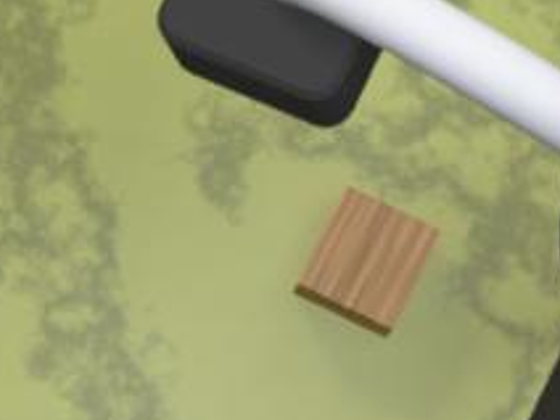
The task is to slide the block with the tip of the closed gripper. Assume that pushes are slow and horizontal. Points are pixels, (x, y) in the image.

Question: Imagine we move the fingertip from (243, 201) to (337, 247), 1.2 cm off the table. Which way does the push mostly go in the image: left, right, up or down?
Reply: right

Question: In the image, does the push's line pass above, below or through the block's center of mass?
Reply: Through it

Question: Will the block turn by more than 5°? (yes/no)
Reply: no
